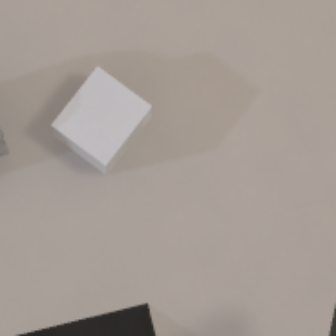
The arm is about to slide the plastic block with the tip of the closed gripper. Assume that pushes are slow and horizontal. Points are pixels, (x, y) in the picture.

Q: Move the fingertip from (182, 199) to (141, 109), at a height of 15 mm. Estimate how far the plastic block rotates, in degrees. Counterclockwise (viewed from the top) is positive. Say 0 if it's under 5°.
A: 23

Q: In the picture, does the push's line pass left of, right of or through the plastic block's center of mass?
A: Right of it

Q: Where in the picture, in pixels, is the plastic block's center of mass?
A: (102, 121)

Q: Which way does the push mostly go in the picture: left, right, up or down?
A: up
